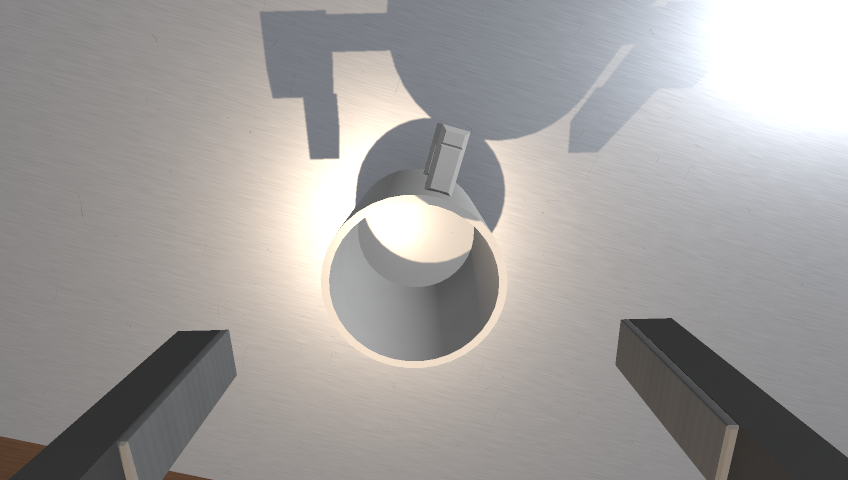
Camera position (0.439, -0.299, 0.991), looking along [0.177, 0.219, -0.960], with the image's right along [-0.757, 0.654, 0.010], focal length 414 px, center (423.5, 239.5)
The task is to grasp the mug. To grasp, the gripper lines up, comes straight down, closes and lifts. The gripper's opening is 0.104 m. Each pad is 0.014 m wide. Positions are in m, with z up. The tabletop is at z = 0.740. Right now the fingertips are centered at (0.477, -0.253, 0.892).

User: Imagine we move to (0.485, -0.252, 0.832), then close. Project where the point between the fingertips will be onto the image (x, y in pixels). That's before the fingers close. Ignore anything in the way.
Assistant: (410, 284)

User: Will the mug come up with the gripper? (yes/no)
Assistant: no

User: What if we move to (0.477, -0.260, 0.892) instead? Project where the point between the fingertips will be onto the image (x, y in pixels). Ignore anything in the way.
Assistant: (409, 330)

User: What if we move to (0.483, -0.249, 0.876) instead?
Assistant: (418, 340)

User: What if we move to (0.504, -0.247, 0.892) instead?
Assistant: (368, 417)

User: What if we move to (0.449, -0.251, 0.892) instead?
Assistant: (514, 291)

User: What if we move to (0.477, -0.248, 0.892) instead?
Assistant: (436, 359)

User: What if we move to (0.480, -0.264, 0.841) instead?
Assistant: (397, 263)

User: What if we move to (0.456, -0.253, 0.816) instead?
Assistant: (458, 228)
